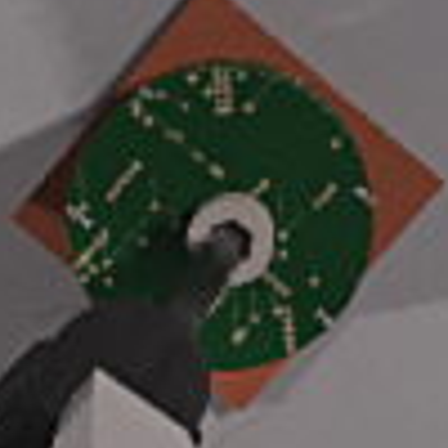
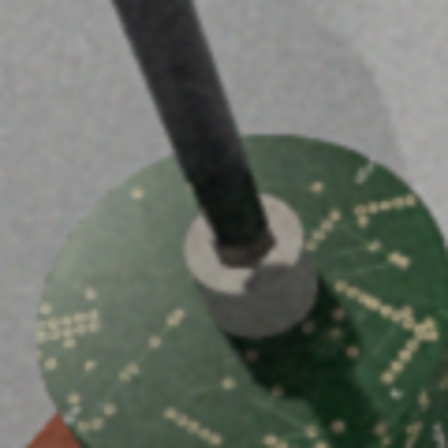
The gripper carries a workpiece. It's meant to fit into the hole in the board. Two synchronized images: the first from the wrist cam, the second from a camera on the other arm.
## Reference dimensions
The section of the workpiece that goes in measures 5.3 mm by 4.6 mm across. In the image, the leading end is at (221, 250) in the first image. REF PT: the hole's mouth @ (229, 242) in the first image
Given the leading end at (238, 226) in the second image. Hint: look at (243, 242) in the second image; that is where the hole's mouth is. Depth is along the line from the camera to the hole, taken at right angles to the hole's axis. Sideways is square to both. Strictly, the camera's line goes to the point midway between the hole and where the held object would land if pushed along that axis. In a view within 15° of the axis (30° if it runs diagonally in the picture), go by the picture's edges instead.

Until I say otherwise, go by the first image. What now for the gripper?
Tilt the workpiece's tail end 5° right, pivoting on its leading end. Twist it 3° clockwise, as seen from its tail end. Shift the workpiece 0.9 mm right. Then guide it straight in.
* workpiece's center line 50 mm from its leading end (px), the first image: (157, 338)
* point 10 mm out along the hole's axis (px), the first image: (227, 255)
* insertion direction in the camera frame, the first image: [0.11, -0.19, 0.97]
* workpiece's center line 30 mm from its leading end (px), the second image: (158, 15)
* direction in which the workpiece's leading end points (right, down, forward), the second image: [0.02, 0.40, 0.91]
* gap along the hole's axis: 3.6 mm
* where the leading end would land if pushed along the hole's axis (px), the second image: (247, 250)
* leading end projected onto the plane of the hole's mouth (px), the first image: (222, 245)
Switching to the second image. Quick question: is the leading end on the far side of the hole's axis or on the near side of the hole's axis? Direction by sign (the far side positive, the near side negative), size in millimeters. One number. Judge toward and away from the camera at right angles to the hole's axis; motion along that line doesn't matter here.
-0.9
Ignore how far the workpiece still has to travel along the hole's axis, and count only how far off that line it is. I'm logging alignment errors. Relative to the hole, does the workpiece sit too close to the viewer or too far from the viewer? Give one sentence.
It sits too close to the viewer.
